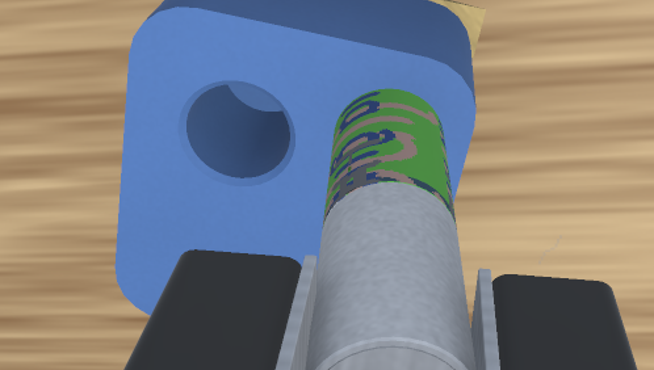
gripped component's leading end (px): [388, 138]
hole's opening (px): [237, 135]
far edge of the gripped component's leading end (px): [372, 184]
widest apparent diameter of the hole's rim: 106 px
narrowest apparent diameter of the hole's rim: 91 px
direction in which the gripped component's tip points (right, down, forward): [-0.03, -0.47, 0.88]
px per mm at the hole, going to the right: 7.2
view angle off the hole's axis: 28 degrees
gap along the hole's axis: 8.0 mm
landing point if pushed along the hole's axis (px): [392, 113]
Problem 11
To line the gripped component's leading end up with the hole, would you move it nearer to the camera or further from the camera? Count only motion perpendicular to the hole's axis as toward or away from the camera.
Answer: further
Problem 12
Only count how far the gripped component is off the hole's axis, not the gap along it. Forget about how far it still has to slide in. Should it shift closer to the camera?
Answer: No
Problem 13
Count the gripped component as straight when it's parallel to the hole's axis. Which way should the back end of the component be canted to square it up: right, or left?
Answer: It should be canted left.
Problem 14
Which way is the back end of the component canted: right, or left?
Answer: It's canted right.
